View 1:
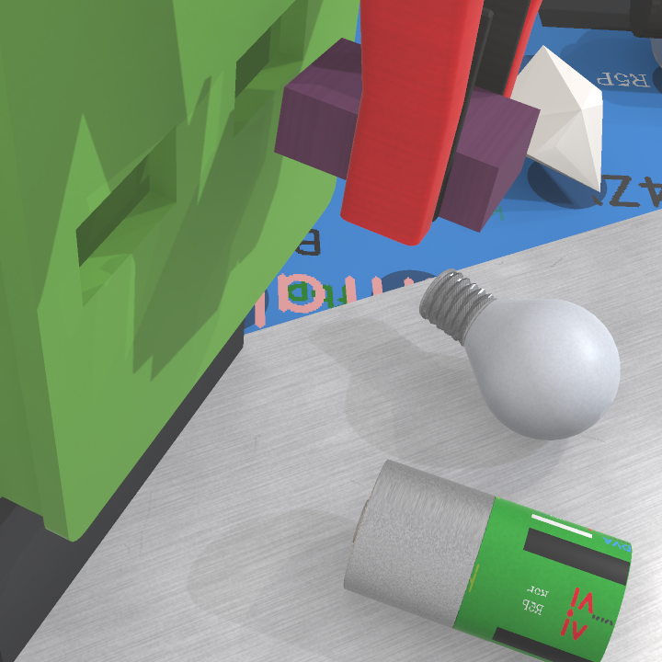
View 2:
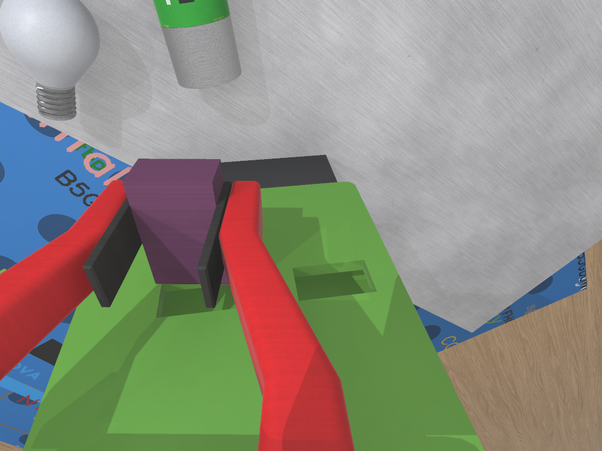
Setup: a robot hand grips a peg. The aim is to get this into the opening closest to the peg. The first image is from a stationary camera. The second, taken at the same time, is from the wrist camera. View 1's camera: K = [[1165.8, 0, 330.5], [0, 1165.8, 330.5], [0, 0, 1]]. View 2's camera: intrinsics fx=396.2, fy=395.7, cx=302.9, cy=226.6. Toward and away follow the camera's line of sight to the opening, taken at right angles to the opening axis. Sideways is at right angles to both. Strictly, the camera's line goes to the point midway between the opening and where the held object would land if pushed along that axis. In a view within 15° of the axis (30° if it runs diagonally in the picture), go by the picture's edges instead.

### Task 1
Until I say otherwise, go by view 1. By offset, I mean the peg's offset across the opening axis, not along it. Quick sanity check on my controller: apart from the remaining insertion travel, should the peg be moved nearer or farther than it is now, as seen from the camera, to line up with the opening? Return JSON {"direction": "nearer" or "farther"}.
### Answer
{"direction": "nearer"}

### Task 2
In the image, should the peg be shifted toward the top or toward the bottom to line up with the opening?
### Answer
Toward the top

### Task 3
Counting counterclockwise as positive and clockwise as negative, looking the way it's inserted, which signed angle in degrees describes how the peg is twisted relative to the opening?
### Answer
-9°

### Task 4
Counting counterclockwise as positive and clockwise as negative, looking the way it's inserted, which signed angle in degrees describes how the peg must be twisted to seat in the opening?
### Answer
9°
